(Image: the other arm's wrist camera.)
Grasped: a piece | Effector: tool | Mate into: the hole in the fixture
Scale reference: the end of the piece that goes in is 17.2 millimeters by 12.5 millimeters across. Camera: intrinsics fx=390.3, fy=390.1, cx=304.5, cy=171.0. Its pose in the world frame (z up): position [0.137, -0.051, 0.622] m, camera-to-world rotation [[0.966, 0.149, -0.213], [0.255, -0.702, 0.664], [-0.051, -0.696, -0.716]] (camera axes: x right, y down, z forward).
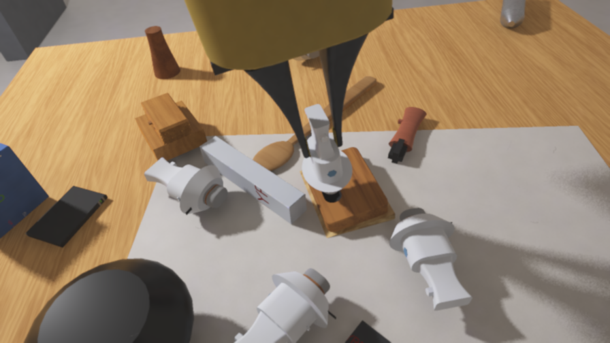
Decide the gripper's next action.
It's lined up and straight, so slide it straight in.

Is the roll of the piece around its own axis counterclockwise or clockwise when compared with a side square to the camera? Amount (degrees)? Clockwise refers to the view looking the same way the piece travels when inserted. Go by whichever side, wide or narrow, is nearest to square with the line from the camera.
11 degrees counterclockwise

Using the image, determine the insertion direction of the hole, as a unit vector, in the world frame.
[0.11, 0.07, -0.99]

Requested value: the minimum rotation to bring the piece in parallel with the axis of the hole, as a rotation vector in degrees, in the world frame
[0, 0, 0]

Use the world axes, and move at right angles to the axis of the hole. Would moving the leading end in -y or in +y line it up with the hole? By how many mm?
0.1 mm +y

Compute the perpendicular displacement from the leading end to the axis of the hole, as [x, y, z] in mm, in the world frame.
[0.0, 0.1, 0.0]

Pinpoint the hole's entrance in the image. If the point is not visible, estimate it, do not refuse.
(331, 193)

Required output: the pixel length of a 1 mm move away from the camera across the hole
1.1

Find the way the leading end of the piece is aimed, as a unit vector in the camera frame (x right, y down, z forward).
[0.17, 0.66, 0.73]

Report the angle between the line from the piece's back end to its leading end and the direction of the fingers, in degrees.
1

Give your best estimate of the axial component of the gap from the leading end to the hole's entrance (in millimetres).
9.1

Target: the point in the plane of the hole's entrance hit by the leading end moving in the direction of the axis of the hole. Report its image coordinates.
(331, 193)

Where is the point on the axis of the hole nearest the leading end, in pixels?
(330, 185)
